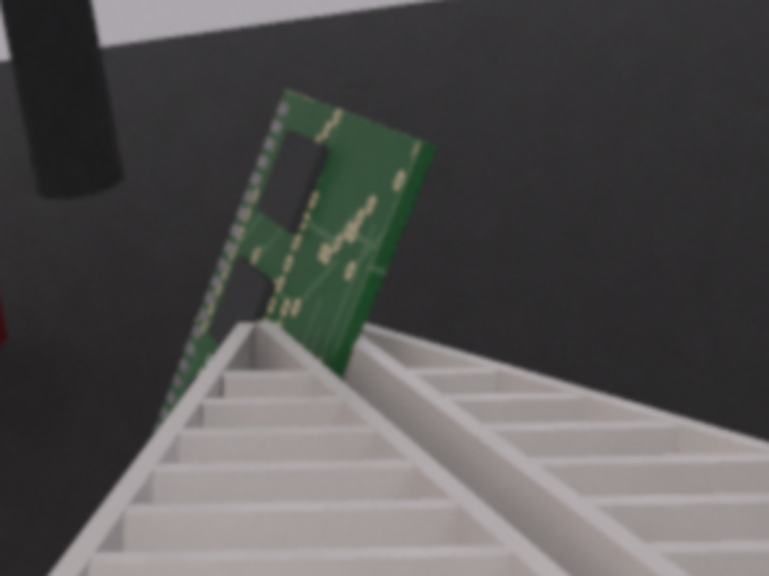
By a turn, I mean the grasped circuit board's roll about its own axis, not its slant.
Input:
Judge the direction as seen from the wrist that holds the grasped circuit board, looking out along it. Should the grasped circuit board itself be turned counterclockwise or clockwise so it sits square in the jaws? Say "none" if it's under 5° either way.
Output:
counterclockwise
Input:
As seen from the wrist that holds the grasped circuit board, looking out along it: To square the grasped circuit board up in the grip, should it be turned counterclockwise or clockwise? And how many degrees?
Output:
counterclockwise, 19°
